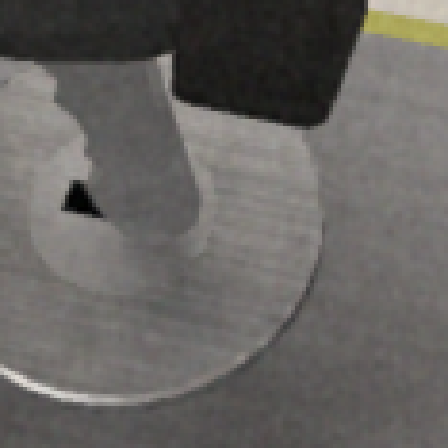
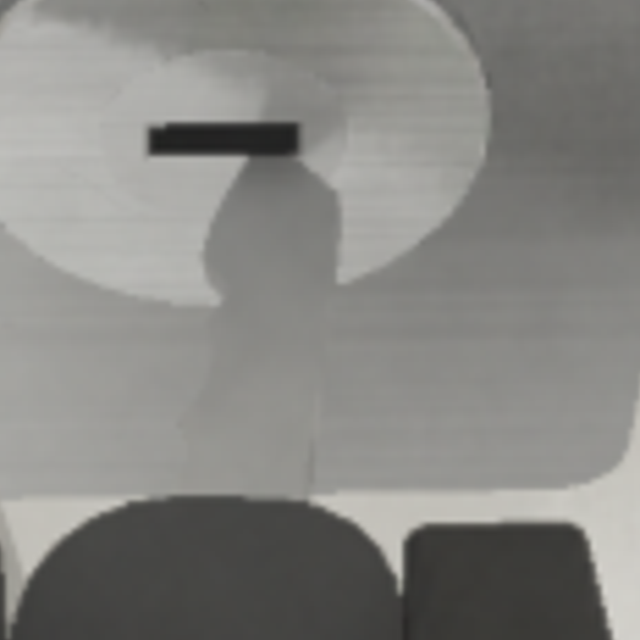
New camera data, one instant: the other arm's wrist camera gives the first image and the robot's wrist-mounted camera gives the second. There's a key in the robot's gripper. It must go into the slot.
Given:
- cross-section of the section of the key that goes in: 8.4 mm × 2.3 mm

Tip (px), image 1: [151, 230]
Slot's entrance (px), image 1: [122, 206]
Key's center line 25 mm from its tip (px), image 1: [80, 36]
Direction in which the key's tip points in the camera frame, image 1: [0.16, 0.70, 0.69]
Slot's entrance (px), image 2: [223, 138]
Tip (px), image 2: [274, 168]
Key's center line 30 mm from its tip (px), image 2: [215, 604]
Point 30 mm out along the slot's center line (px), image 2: [234, 575]
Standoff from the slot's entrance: 0.7 mm
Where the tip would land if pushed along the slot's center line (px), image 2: [273, 158]
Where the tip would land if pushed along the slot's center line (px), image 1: [152, 235]
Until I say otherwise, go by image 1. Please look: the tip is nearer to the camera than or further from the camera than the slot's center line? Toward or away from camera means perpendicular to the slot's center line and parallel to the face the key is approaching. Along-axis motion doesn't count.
Nearer
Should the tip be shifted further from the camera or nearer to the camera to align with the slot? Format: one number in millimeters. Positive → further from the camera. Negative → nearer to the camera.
2.8
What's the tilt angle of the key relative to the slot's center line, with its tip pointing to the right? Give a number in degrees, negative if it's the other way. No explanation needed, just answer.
7
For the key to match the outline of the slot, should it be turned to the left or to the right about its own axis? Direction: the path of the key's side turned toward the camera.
Left
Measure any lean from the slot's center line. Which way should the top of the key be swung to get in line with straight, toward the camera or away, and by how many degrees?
Toward the camera, 3°
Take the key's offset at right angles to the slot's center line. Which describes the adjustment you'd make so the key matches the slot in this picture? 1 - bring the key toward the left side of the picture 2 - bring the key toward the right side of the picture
1
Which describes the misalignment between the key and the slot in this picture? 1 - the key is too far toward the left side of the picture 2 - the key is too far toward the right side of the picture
2
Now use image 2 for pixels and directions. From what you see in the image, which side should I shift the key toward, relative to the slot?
The left
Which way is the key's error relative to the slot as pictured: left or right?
Right
